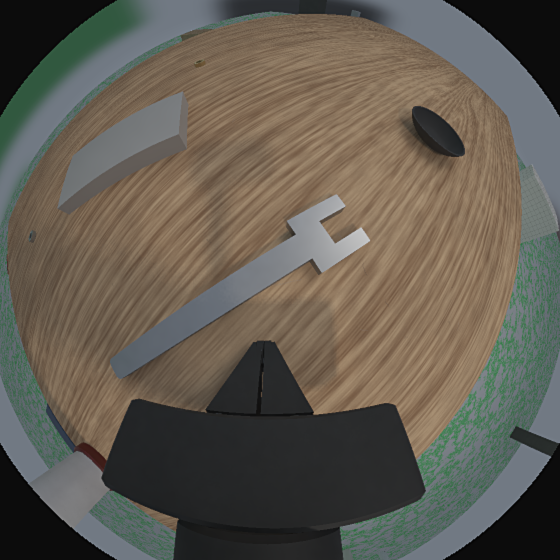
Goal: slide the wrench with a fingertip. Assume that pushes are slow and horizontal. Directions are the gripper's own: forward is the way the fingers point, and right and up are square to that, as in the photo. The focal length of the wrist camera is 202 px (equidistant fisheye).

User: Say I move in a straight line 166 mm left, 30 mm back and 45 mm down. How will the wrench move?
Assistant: It slides along with almost no turn.

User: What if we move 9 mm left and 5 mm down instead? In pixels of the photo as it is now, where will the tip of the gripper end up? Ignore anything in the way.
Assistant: (253, 348)

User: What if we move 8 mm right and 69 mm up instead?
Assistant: (273, 256)
